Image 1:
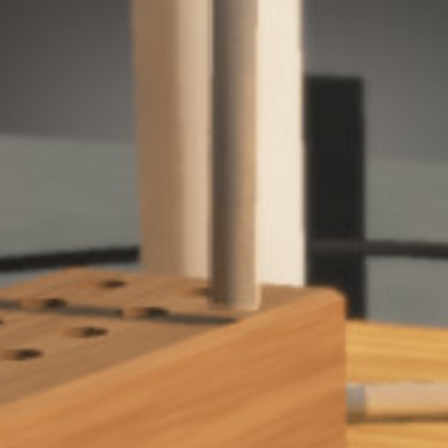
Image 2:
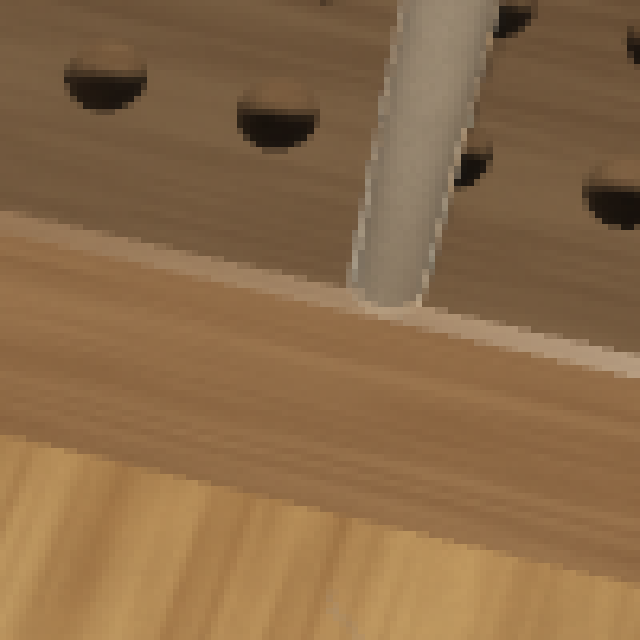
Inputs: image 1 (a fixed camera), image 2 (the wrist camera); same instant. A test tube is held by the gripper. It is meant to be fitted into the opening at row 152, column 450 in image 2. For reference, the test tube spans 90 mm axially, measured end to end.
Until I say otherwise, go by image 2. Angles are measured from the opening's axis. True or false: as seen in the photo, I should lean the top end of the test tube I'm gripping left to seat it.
True
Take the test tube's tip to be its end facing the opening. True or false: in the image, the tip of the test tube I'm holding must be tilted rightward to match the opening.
True
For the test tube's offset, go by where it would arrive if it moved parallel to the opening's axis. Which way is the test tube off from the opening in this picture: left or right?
left
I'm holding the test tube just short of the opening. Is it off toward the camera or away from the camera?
It's off toward the camera.
